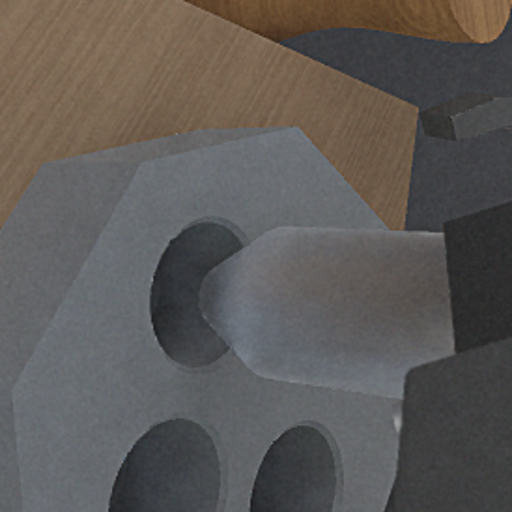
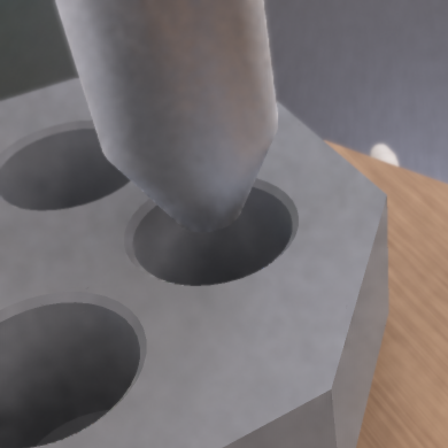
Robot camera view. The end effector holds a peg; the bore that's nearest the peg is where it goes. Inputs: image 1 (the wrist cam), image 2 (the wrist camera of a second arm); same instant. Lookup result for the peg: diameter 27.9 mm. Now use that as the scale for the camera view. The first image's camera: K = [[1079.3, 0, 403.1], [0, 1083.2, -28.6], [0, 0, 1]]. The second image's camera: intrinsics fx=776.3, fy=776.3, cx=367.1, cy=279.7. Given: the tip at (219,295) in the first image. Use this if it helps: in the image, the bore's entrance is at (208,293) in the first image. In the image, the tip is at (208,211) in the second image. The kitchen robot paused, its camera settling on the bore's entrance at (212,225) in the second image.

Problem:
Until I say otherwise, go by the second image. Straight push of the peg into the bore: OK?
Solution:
Yes. It's lined up and straight, so slide it straight in.
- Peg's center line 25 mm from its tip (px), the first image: (315,304)
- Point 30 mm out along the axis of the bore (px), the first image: (322,304)
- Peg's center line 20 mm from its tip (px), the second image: (186,110)
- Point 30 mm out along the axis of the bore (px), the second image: (178,70)
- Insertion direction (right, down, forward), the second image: [0.03, 0.73, 0.69]
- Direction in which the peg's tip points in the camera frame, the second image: [0.03, 0.73, 0.69]
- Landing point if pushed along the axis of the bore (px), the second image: (211,225)
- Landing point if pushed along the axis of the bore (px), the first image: (208,294)

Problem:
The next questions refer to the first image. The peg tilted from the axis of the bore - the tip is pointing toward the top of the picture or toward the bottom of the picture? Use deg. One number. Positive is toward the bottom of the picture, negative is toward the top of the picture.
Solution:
0
